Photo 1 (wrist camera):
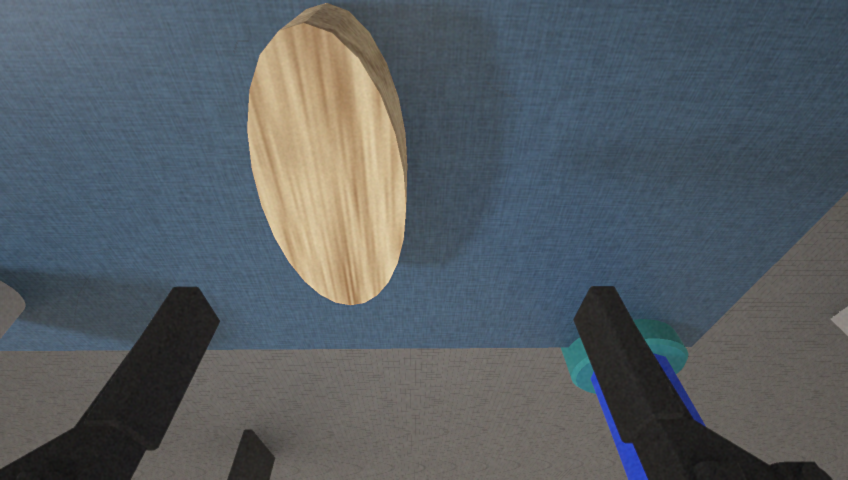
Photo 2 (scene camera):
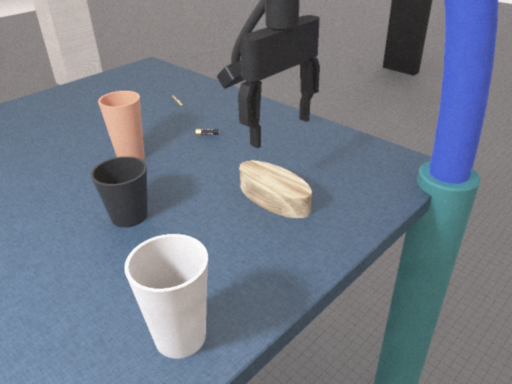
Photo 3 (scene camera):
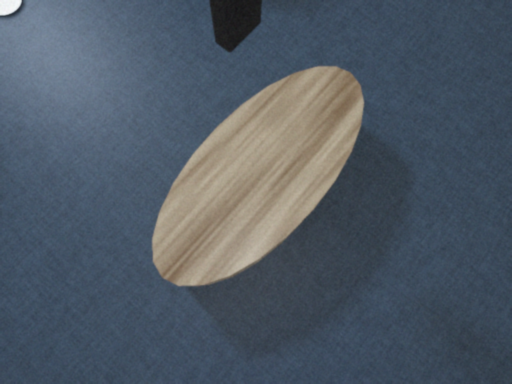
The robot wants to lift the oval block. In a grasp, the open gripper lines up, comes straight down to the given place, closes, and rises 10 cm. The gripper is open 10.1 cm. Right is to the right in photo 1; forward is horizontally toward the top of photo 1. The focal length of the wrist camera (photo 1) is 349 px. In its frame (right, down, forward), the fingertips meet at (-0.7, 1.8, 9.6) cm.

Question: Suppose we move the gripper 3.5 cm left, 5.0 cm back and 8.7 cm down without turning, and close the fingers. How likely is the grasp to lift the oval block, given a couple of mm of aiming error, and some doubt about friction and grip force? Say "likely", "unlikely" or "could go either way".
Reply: likely

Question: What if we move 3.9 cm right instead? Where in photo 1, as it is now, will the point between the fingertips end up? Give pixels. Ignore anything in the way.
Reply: (538, 300)

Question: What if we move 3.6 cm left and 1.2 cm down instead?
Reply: (278, 275)

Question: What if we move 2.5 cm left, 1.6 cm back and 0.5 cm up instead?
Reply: (315, 354)

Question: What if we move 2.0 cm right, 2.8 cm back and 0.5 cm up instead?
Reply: (465, 369)

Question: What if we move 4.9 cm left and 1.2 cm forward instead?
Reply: (199, 277)

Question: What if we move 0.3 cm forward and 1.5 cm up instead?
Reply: (394, 346)

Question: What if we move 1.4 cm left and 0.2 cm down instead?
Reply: (350, 297)

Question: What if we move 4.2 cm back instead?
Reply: (404, 376)
